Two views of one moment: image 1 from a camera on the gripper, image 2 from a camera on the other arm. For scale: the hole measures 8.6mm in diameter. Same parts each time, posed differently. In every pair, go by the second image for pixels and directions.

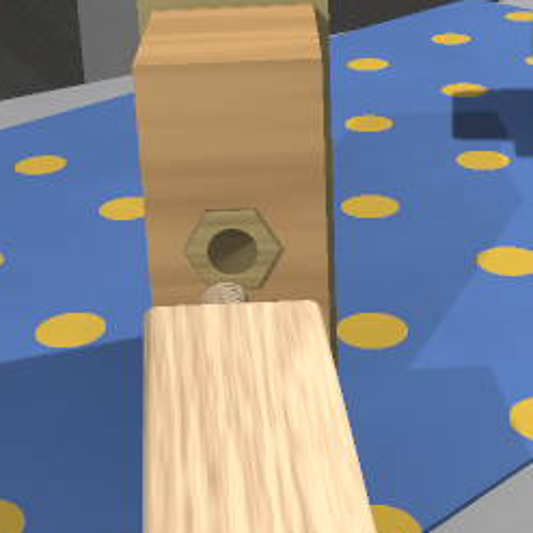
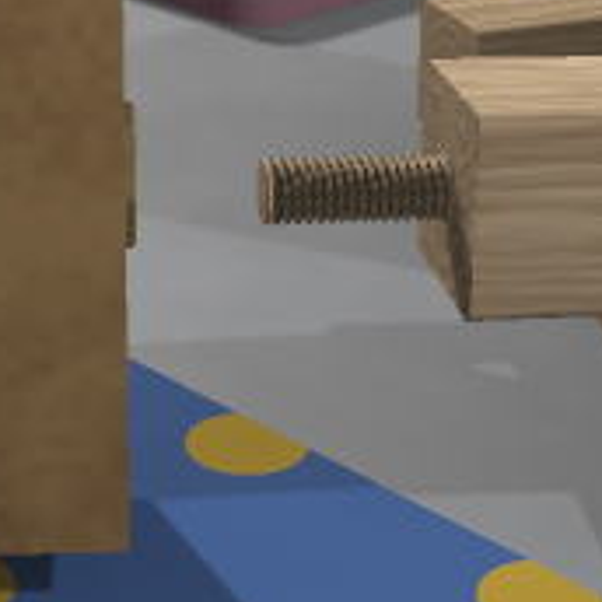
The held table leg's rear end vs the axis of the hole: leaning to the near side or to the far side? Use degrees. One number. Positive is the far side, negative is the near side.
5

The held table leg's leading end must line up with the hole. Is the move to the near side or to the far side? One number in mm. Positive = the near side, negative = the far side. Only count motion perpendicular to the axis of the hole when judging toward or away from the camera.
-0.1

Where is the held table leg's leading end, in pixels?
[262, 192]

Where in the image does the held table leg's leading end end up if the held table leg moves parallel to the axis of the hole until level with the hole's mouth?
[135, 194]

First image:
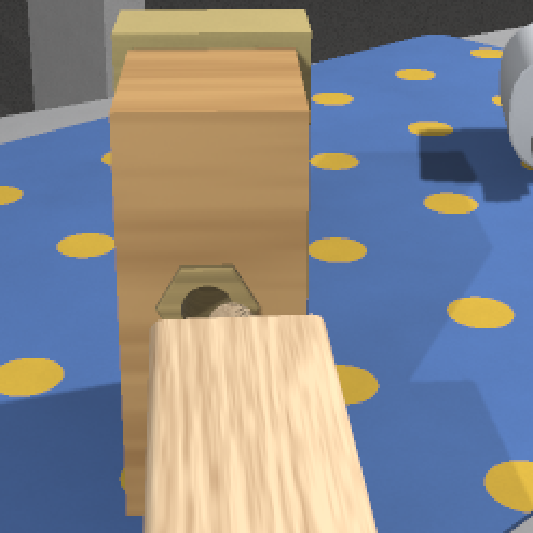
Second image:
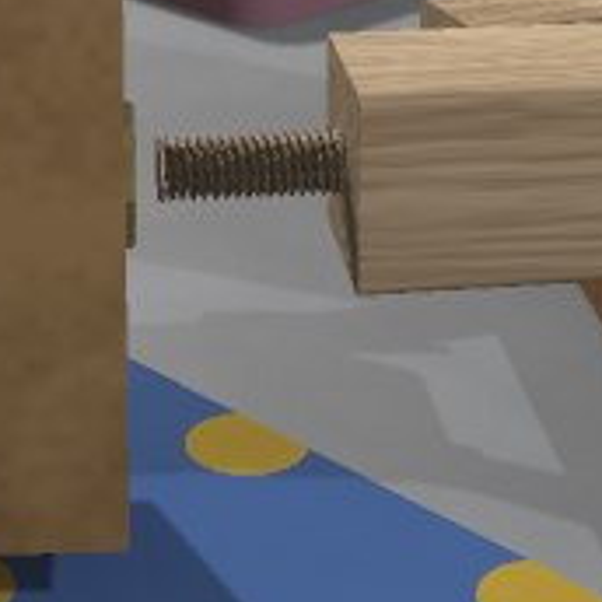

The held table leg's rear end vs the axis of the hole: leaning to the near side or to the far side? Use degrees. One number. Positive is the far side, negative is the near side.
2

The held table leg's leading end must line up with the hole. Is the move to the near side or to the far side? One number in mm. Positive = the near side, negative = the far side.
4.0

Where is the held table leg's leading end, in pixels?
[157, 170]

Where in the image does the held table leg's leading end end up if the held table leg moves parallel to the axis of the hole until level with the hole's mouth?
[134, 170]

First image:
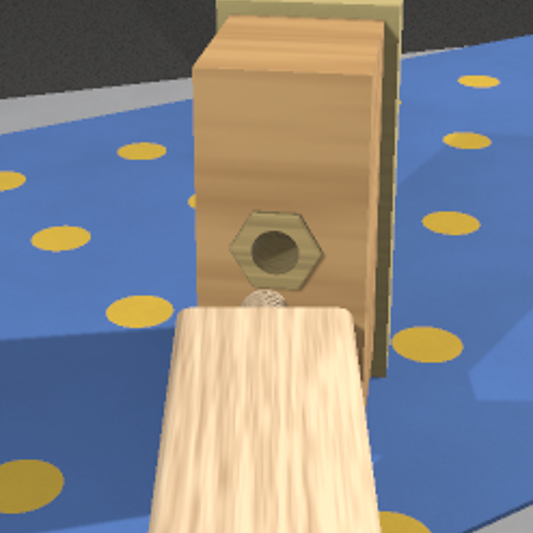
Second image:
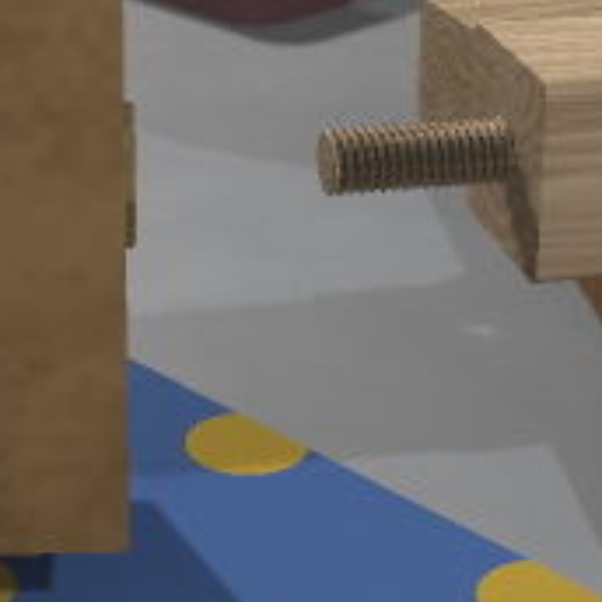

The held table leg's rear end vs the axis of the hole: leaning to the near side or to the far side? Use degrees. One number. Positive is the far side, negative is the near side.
8

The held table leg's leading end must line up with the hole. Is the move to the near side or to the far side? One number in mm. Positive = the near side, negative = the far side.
1.2

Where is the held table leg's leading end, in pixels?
[325, 162]

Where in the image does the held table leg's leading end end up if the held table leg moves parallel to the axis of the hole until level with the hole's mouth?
[135, 166]

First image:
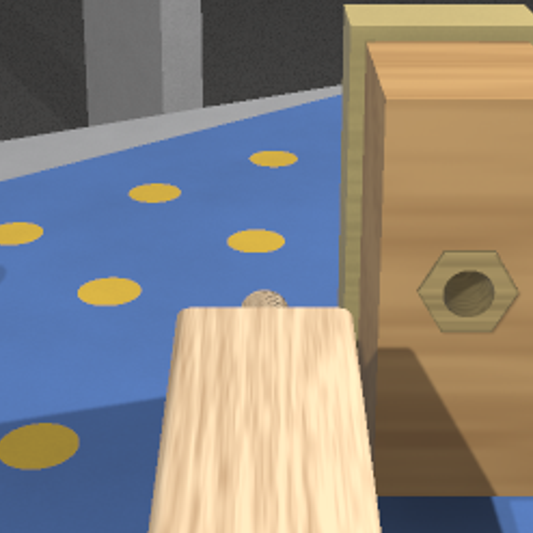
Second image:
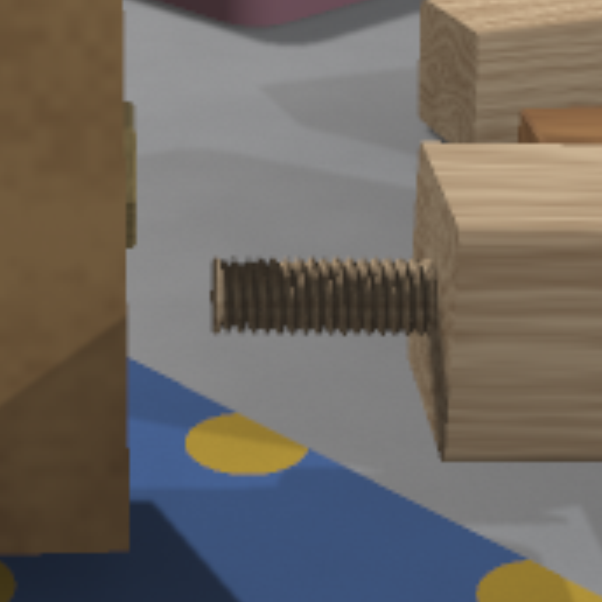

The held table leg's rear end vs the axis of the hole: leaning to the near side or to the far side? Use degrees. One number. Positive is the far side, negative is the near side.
1

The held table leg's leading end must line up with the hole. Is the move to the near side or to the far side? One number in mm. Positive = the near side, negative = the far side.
-31.3

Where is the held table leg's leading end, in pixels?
[213, 295]

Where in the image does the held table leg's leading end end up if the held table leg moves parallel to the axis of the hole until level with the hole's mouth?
[142, 297]
